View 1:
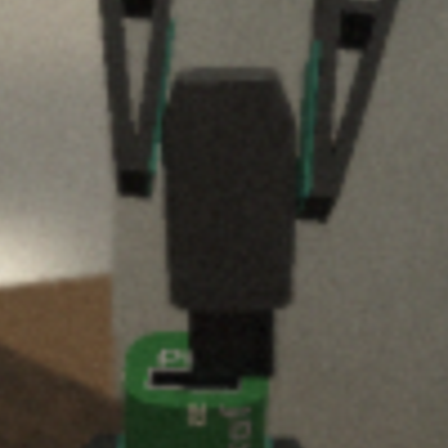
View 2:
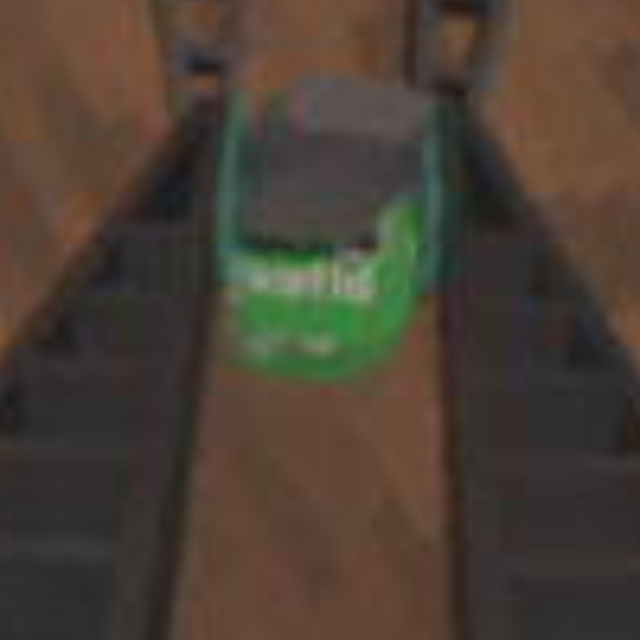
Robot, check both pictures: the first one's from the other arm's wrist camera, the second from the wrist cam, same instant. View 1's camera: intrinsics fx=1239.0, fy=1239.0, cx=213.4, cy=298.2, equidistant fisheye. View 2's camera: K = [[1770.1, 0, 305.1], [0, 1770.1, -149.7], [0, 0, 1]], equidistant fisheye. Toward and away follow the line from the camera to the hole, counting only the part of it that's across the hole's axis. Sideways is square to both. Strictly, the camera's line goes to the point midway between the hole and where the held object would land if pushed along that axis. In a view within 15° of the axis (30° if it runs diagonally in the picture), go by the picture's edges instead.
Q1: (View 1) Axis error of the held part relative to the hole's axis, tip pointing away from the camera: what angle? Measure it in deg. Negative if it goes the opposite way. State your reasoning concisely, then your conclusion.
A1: If it were straight, the held part would be seen about 58° from end-on
It's seen about 58° from end-on
Its tail end leans 58 - 58 = 0°
So: 0
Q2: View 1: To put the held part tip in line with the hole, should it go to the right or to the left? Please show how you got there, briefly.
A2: Tip at (232, 372), hole at (194, 379)
Gap along the axis ≈ 0.4 mm
Pushed straight in, it lands at (232, 374)
Its miss has a component of 37.5 px to the right
Scale that way ≈ 7.0 px/mm
Offset = 37.5 / 7.0 = 5.4 mm
So: Left
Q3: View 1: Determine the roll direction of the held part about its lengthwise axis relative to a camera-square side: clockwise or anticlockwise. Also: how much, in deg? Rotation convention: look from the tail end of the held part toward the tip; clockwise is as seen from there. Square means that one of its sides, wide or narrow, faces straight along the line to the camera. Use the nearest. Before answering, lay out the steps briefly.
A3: Across its tip, its midline runs from (190, 372) to (274, 371)
Square to the camera, that would run from (190, 373) to (274, 371)
So it's rolled about 0°
So: 0°
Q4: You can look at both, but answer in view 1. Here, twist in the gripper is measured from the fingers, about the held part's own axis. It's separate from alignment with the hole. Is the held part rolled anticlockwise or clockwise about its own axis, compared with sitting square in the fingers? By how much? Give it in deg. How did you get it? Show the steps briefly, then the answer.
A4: Across its tip, its midline runs from (190, 372) to (274, 371)
Square in the fingers, that would run from (190, 373) to (274, 371)
So it's rolled about 1° clockwise
So: 1° clockwise
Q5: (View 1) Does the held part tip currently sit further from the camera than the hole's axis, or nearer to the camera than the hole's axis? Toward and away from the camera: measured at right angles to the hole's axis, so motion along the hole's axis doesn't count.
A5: Further
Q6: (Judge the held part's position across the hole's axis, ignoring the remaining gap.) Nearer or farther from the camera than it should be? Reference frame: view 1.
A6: farther
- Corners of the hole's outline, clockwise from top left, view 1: (151, 369), (238, 371), (239, 390), (149, 388)
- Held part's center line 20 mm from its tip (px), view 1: (230, 246)
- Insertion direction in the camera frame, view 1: [-0.02, 0.88, 0.48]
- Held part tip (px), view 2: (285, 239)
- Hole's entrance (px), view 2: (329, 232)
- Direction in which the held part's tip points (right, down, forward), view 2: [-0.16, 0.49, 0.86]
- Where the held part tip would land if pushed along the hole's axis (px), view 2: (284, 240)
